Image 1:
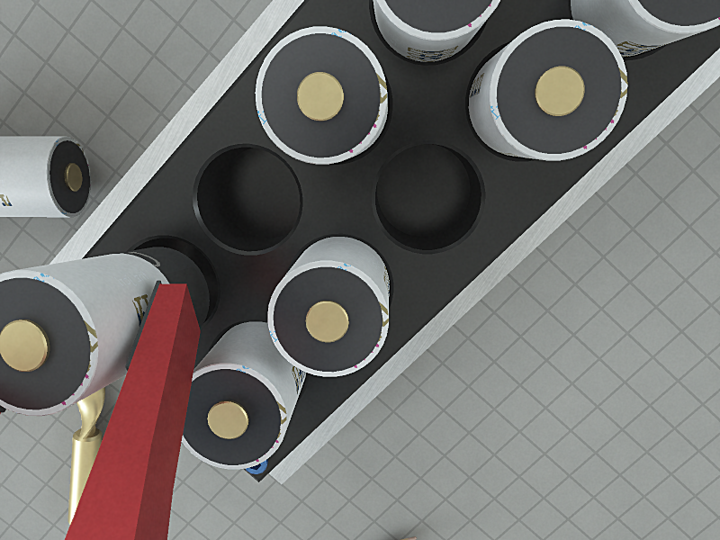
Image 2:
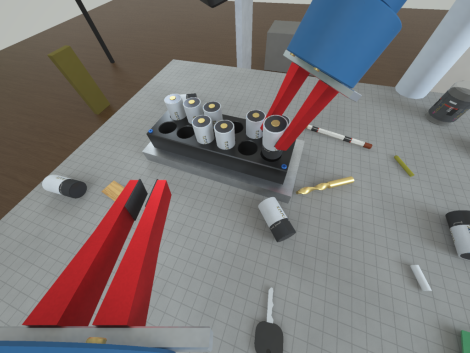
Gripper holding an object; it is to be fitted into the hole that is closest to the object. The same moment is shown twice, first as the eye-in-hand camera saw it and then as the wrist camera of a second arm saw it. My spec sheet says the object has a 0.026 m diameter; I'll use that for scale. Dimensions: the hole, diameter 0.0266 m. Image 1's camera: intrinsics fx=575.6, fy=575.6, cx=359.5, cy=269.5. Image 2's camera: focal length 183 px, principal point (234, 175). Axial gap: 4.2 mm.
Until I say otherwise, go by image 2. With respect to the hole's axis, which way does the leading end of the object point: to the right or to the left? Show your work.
Leading end at (272, 151)
50 mm back along its center line: (275, 123)
If it were straight, that would be at (277, 119)
The difference has a component of 1.6 px to the left
At about 0.95 px/mm, that's 1.6 / 0.95 = 1.7 mm
Its tail end leans asin(1.7 / 50) = 2° that way, so its leading end points to the right
=> Right
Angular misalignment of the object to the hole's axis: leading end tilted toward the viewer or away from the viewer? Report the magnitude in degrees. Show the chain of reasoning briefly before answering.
Leading end at (272, 151)
50 mm back along its center line: (275, 123)
If it were straight, that would be at (277, 119)
The difference has a component of 3.8 px toward the viewer
At about 0.62 px/mm, that's 3.8 / 0.62 = 6.1 mm
Its tail end leans asin(6.1 / 50) = 7° that way, so its leading end points away from the viewer
=> Away, 7 degrees
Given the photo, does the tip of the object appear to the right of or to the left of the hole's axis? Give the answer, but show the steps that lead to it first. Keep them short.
Leading end at (272, 151), hole at (270, 153)
Gap along the axis ≈ 4.2 mm
Pushed straight in, it lands at (271, 153)
Its miss has a component of 0.8 px to the right
Scale that way ≈ 0.77 px/mm
Offset = 0.8 / 0.77 = 1.0 mm
=> Right
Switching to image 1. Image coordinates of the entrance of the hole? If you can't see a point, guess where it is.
(167, 288)
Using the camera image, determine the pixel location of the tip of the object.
(161, 296)
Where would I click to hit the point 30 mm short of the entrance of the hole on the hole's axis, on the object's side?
(114, 323)
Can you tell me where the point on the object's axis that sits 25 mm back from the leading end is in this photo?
(107, 316)
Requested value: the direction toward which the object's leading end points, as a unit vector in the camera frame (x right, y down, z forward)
[0.13, -0.12, 0.98]
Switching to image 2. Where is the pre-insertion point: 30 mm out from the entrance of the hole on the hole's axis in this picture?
(273, 136)
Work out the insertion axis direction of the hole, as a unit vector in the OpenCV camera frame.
[0.05, 0.56, 0.83]
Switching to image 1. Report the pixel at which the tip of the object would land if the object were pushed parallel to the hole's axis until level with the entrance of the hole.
(168, 292)
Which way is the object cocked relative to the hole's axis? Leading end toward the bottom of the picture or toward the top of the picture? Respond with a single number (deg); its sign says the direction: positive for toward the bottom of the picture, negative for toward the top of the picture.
+6
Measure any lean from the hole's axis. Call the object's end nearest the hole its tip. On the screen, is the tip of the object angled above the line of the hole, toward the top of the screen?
No
